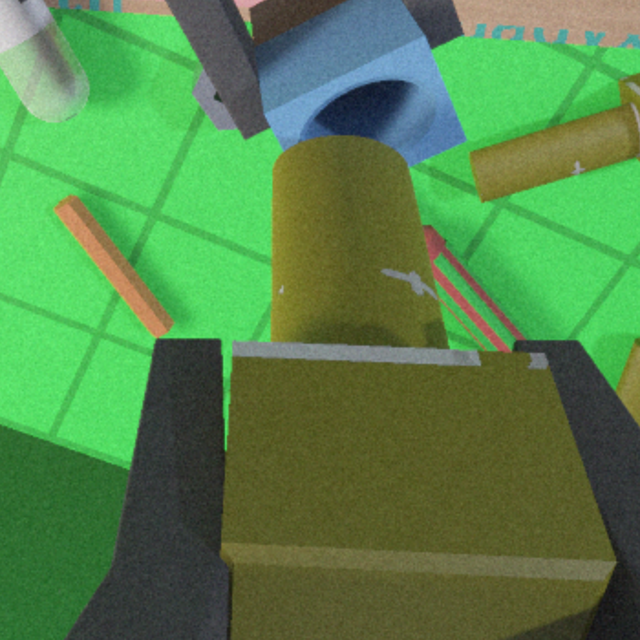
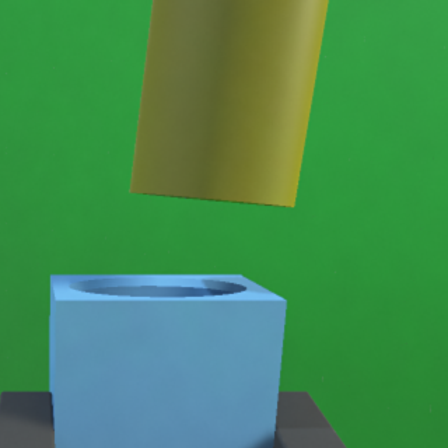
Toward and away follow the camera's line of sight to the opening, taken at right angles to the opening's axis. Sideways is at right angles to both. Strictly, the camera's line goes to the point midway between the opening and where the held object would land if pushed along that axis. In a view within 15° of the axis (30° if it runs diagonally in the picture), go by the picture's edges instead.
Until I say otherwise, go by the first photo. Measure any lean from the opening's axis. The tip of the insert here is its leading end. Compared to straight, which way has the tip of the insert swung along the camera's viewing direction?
Toward the camera
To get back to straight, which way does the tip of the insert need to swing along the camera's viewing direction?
Away from the camera
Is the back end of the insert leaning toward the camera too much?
No
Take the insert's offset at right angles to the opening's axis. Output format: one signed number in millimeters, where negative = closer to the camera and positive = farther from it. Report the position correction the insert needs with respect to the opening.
-0.8
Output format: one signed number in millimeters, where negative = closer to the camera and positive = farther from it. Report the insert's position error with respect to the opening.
0.8
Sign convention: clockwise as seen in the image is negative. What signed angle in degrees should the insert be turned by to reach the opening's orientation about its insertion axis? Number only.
28
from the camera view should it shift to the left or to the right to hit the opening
to the right
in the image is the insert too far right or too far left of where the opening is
too far left
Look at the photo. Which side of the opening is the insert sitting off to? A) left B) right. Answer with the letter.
A
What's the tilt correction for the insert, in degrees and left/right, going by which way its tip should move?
5° left
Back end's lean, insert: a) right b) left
b
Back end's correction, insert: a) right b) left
a
